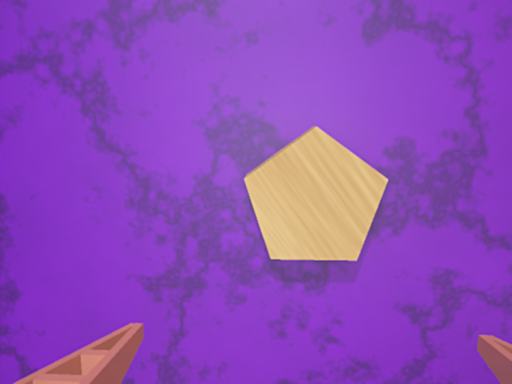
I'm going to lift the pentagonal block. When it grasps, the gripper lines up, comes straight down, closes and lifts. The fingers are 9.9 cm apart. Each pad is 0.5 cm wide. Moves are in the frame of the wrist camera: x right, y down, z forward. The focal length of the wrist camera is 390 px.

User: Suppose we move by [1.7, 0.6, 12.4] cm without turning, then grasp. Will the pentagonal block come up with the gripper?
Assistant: No

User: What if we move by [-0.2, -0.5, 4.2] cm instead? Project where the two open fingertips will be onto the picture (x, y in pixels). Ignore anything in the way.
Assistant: [167, 282] and [411, 289]

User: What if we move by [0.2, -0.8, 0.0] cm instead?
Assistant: [148, 302] and [483, 313]

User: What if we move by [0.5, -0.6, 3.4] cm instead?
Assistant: [180, 283] and [439, 291]

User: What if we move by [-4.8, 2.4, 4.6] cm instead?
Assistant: [61, 349] and [296, 357]

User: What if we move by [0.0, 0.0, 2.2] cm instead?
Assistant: [160, 309] and [442, 318]

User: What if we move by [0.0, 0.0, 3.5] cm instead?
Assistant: [169, 299] and [425, 307]

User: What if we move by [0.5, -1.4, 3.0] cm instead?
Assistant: [179, 265] and [445, 272]
